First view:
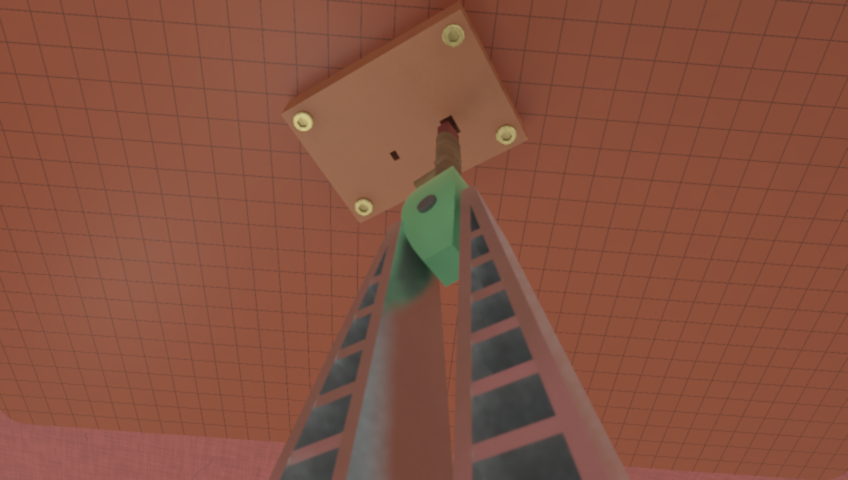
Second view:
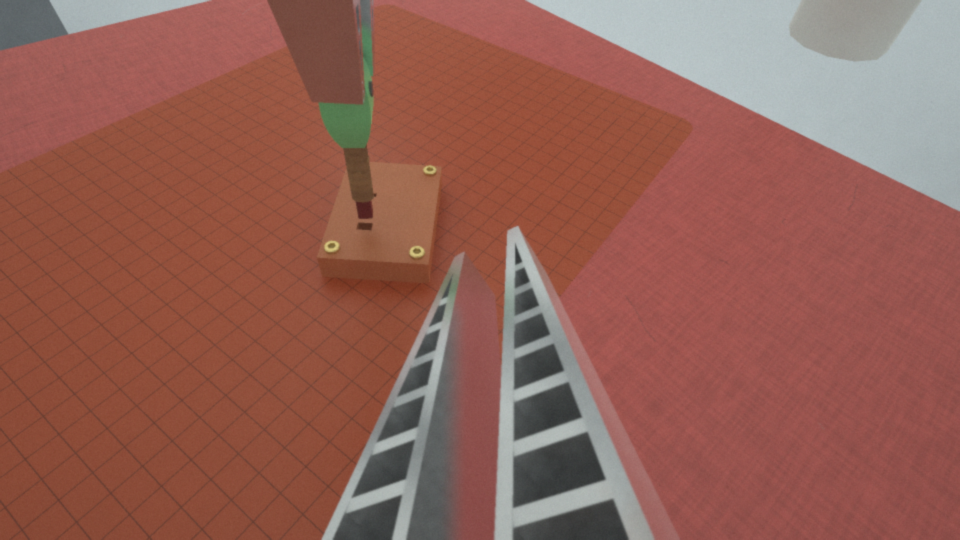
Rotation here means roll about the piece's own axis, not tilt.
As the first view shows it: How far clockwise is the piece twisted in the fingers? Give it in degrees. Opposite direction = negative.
-6
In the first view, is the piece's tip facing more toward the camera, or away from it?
Away
